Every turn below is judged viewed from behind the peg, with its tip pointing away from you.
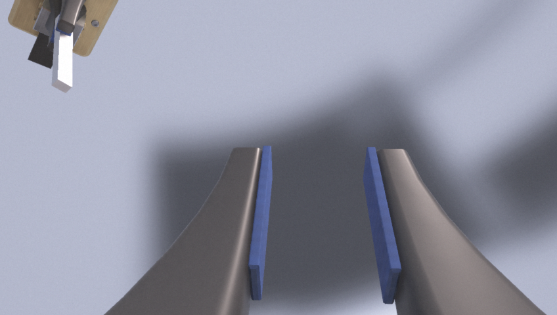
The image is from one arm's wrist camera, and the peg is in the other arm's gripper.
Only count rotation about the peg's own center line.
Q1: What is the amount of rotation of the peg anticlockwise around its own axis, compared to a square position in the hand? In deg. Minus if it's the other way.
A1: 14.3
